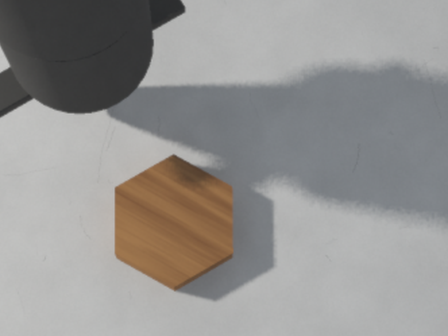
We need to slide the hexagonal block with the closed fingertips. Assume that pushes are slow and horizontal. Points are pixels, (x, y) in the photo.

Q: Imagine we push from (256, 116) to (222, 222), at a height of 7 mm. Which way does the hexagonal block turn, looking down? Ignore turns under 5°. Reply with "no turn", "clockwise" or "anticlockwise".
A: clockwise
